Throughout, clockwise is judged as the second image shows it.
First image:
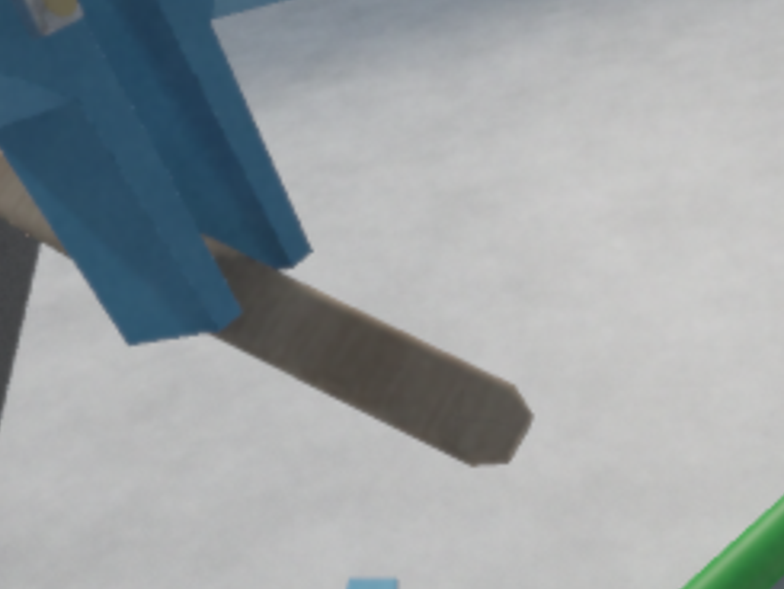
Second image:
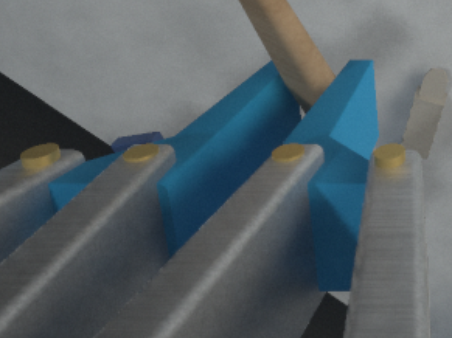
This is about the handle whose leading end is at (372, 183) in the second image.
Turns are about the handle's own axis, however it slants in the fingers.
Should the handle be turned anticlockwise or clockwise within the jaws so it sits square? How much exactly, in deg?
Anticlockwise, 27 deg
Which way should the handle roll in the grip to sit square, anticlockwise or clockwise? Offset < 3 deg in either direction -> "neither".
Anticlockwise
